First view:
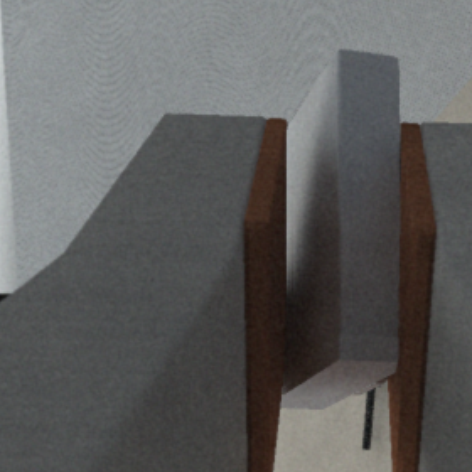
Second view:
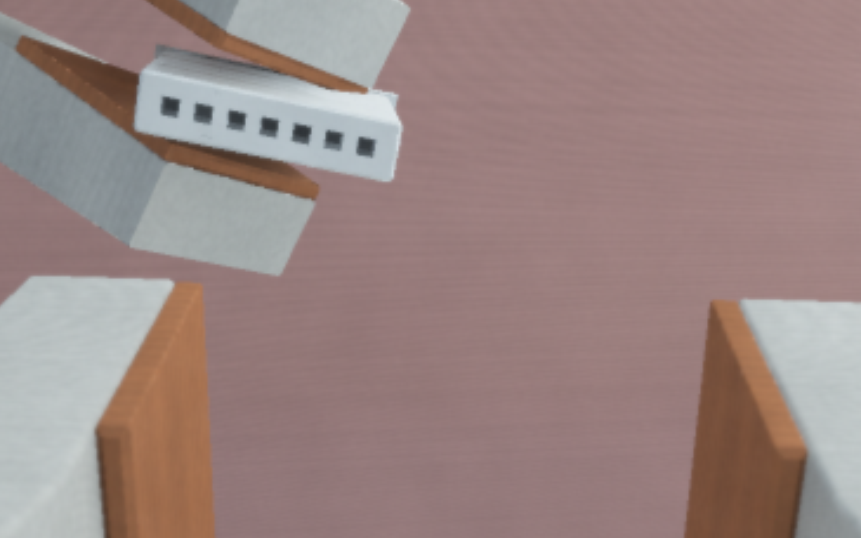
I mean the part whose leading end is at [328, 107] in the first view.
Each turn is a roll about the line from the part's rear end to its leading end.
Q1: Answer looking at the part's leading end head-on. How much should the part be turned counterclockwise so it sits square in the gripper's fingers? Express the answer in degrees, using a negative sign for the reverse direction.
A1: -16
